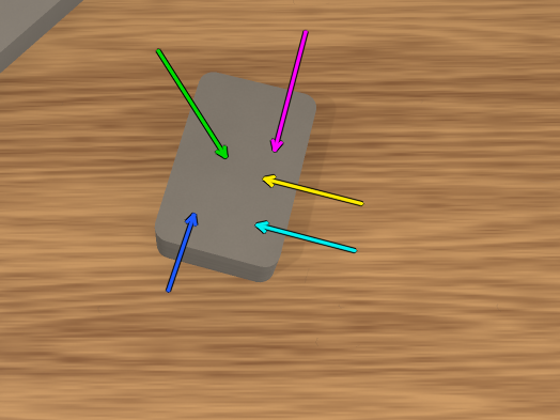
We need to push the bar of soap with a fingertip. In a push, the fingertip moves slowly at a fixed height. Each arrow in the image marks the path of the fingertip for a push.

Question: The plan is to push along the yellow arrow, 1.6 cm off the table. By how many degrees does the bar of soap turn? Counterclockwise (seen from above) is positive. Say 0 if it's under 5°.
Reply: 0
